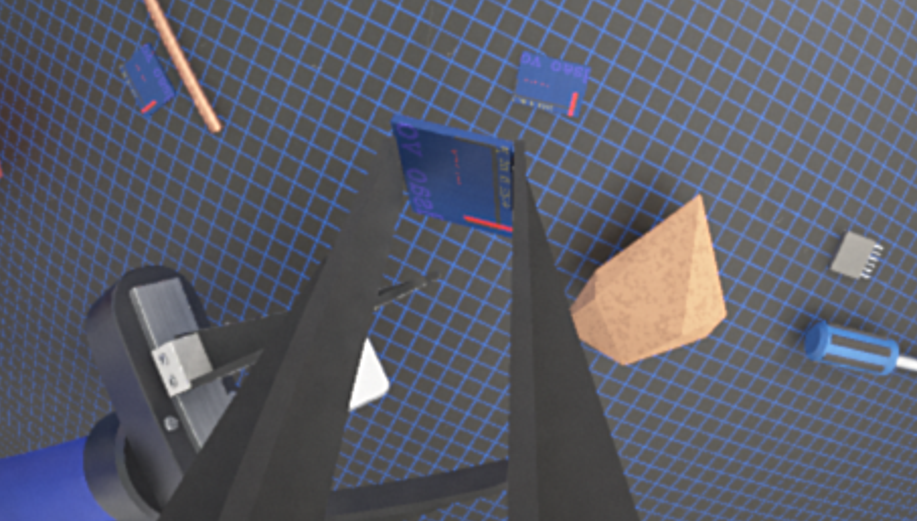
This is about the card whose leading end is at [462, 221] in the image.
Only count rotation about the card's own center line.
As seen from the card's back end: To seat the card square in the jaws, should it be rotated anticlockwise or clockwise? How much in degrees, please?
anticlockwise, 16 deg
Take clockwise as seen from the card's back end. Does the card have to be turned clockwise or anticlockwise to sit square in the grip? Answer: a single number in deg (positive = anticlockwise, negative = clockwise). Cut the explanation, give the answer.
+16
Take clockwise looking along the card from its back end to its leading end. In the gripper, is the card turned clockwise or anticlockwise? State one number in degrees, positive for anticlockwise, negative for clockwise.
-16
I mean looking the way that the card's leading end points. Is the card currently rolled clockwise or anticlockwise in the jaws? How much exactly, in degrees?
clockwise, 16 deg
